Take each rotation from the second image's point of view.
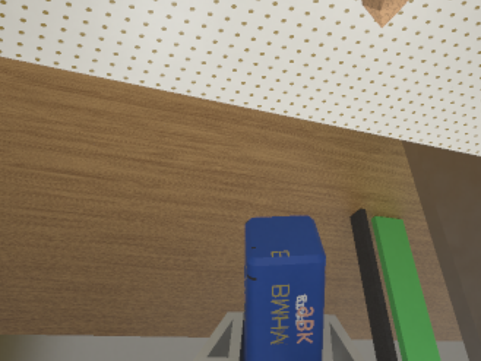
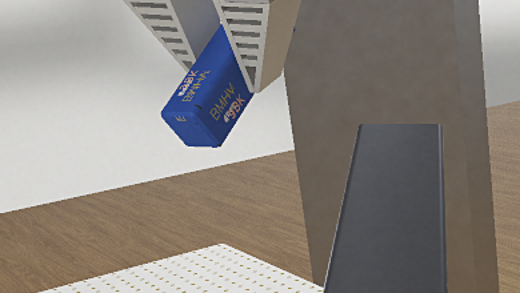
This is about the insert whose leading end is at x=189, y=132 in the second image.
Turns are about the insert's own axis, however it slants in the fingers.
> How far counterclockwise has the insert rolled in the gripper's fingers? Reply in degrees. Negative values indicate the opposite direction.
7

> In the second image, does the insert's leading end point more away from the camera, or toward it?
toward

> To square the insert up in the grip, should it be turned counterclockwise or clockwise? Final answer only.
clockwise
